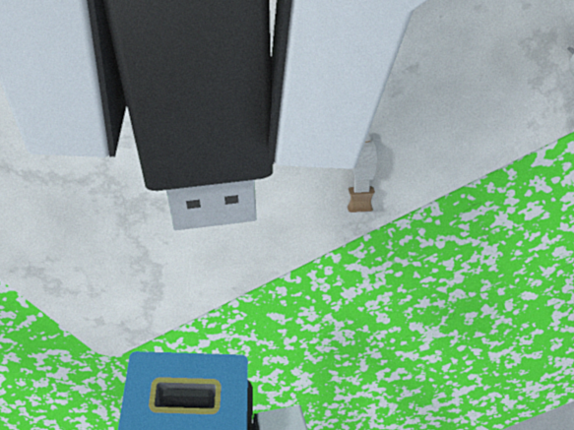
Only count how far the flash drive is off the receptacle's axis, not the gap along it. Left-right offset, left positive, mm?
-7 mm

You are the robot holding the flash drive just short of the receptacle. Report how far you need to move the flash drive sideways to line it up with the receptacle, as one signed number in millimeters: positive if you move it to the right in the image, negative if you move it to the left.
-7 mm

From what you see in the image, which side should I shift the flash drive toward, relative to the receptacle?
The left

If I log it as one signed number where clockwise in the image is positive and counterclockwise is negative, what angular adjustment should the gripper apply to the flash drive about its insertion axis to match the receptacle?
8°

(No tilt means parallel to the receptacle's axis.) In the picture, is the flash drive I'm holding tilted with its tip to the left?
No

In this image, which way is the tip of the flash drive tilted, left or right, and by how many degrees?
Right, 3 degrees

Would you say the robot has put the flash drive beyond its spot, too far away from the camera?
No

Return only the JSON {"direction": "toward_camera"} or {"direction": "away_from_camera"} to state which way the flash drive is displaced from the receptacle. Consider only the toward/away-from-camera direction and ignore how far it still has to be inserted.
{"direction": "toward_camera"}

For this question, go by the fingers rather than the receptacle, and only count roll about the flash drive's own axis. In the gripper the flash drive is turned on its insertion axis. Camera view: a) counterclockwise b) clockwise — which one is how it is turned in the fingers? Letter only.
a

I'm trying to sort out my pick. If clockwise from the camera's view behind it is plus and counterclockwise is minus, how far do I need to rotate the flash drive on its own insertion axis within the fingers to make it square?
8°

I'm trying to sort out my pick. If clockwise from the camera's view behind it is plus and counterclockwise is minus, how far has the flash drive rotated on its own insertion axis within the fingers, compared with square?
-8°
